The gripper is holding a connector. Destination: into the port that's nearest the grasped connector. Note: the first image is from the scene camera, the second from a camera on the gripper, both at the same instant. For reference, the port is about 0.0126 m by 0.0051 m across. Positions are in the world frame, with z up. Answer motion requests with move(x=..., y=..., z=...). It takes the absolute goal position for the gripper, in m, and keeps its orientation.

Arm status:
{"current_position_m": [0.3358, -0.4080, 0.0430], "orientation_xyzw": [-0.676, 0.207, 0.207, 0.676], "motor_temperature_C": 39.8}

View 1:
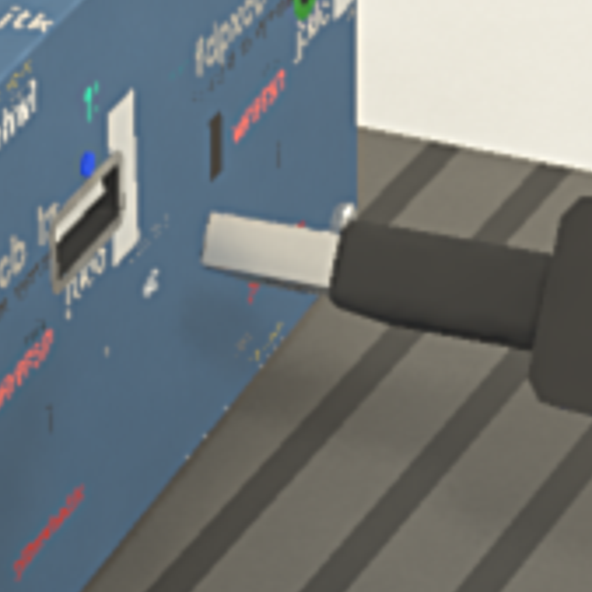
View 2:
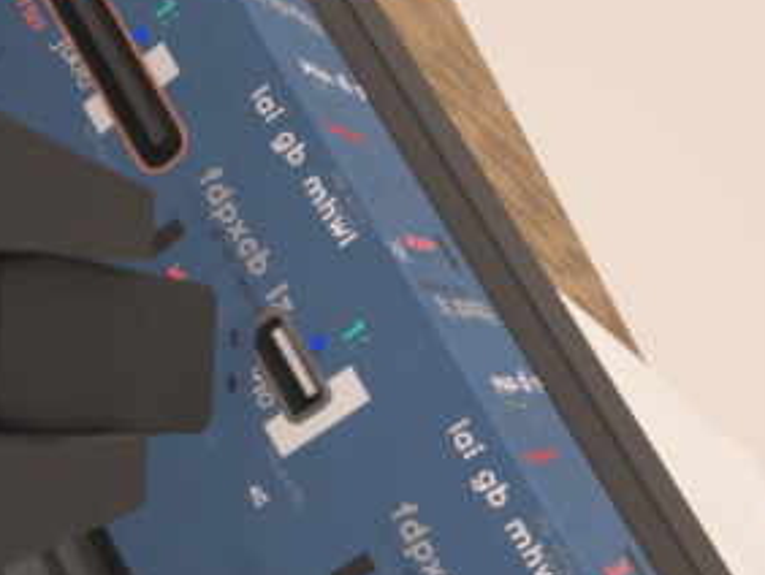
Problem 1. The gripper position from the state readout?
[0.3358, -0.4080, 0.0430]
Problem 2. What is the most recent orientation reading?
[-0.676, 0.207, 0.207, 0.676]
